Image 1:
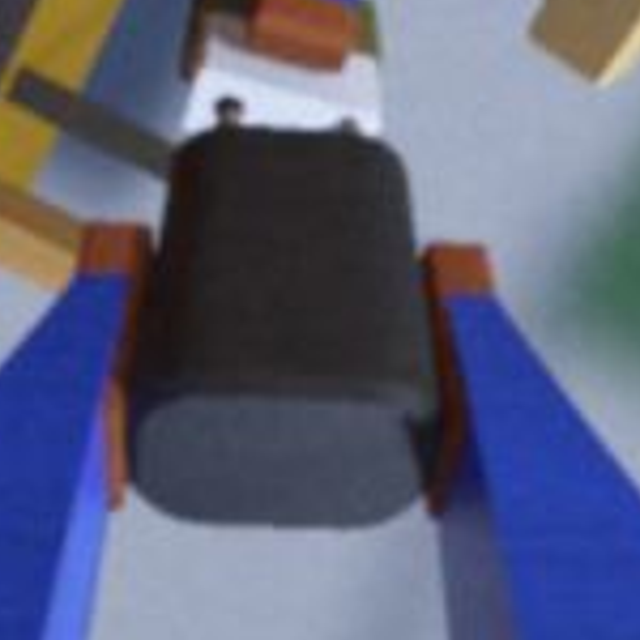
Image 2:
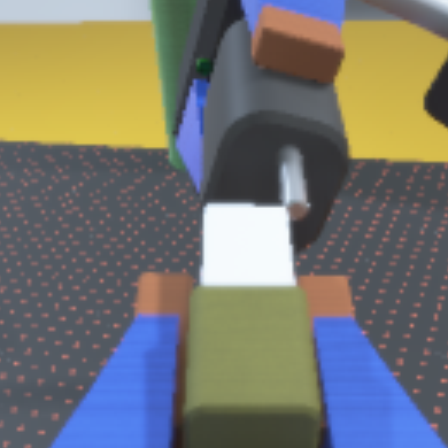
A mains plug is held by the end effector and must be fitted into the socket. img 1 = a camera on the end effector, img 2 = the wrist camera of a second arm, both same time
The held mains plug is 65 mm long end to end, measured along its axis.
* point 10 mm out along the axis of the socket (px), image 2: (241, 245)
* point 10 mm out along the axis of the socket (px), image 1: (281, 158)
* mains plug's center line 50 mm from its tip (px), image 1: (284, 358)
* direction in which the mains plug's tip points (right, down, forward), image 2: [0.05, 0.62, -0.78]
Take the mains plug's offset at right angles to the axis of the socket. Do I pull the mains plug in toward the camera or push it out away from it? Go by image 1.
Push it out away from the camera, 6.8 mm.
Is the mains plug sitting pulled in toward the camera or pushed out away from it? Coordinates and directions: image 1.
Pulled in toward the camera, 6.8 mm.
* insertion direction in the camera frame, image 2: [0.05, 0.62, -0.78]
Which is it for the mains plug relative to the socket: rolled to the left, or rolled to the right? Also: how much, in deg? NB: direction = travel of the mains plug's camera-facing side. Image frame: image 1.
left, 14 degrees
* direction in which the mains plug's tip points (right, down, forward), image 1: [-0.03, -0.61, 0.79]
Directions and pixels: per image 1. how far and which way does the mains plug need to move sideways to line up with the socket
1.1 mm left
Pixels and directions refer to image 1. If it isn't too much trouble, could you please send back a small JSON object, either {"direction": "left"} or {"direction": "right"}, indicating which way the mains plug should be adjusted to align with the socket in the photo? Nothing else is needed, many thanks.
{"direction": "left"}
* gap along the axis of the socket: 9.1 mm
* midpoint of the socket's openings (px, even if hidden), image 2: (242, 282)
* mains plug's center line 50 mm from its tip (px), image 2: (267, 113)
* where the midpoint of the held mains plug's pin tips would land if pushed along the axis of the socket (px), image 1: (289, 90)
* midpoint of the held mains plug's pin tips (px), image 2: (279, 252)
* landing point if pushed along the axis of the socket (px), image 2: (282, 286)
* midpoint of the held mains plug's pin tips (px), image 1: (289, 121)
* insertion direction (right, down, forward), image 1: [-0.03, -0.61, 0.79]
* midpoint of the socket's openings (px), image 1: (282, 123)
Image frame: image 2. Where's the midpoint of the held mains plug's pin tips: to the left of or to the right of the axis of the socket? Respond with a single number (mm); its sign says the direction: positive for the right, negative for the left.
6.7
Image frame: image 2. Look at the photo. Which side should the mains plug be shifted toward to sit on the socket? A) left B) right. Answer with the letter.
A
